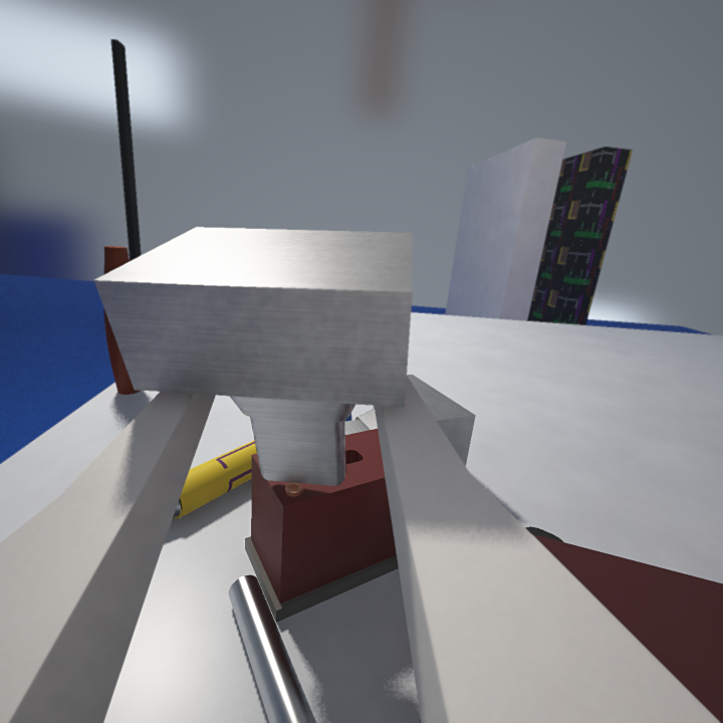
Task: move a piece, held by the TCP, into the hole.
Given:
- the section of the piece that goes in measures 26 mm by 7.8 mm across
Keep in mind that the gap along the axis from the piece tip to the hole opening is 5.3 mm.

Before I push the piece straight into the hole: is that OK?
Not yet. Swing the piece's top 6.1° right and 13.4° away from the camera, pivoting on its bottom. Twist it 37.0° counterclockwise, as seen from its top. Shift the piece 7.7 mm right and 15.8 mm away from the camera. Then push it straight in.
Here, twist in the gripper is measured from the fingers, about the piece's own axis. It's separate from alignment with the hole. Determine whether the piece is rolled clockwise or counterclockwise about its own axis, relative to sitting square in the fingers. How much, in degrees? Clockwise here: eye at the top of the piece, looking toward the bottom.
clockwise, 10.5°
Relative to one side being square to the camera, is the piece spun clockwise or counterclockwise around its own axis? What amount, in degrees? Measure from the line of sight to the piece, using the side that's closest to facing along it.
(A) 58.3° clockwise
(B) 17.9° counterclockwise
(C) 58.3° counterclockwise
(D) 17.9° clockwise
D
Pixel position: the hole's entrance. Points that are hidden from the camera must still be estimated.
[328, 461]
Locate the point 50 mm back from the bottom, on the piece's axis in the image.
[288, 329]
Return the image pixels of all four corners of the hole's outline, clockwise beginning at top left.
[288, 464], [354, 448], [365, 459], [297, 476]
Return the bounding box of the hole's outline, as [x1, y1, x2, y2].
[288, 448, 365, 476]
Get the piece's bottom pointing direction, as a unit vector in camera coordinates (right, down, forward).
[0.00, 0.85, 0.52]
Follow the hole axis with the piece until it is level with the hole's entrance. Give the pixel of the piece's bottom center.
[303, 488]
